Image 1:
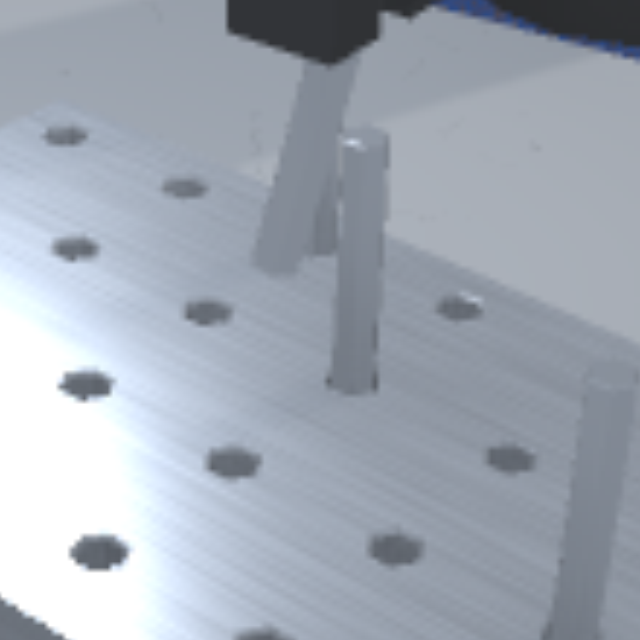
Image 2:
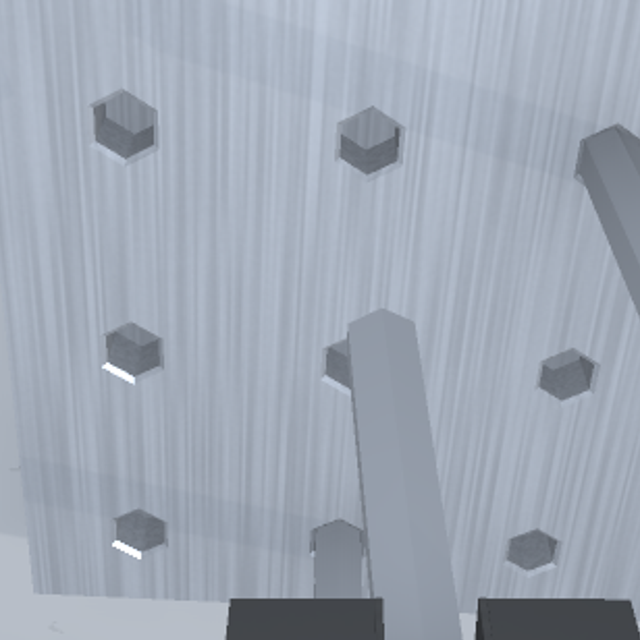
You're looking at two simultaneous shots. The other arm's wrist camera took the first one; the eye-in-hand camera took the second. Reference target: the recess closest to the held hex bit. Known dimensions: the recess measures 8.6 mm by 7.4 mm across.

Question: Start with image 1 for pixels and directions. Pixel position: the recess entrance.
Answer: (233, 461)

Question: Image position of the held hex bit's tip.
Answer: (275, 264)

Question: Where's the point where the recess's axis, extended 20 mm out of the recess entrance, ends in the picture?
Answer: (237, 356)

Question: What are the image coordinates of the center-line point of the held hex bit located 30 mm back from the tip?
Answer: (323, 94)

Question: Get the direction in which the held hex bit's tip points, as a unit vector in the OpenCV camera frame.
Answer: [-0.11, 0.79, 0.60]

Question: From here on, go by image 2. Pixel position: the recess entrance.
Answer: (369, 145)

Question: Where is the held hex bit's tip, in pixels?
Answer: (380, 334)

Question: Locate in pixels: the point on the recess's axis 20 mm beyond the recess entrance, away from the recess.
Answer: (373, 208)

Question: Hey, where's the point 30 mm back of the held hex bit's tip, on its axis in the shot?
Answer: (407, 554)

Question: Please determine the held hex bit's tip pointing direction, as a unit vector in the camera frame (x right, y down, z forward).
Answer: [-0.07, -0.75, 0.66]

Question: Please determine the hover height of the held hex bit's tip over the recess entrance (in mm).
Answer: 38.7 mm

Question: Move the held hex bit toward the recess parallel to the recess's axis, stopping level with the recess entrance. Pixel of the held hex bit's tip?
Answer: (372, 191)

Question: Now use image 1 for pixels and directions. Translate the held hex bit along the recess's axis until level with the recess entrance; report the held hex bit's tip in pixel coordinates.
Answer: (266, 475)

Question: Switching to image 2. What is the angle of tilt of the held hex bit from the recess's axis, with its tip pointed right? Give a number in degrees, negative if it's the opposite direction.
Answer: -2

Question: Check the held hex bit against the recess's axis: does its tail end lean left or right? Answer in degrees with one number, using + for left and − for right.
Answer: -2

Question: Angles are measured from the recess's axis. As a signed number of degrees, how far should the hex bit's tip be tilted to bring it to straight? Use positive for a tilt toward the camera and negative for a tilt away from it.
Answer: -12°

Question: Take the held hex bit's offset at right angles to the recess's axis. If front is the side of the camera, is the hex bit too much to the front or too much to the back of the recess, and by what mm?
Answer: Too much to the back, 6.2 mm.

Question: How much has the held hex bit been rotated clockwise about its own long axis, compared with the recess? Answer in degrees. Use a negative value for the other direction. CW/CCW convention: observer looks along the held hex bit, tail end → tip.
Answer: -4

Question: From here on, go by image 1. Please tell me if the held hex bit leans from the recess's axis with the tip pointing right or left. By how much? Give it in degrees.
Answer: Left, 12 degrees
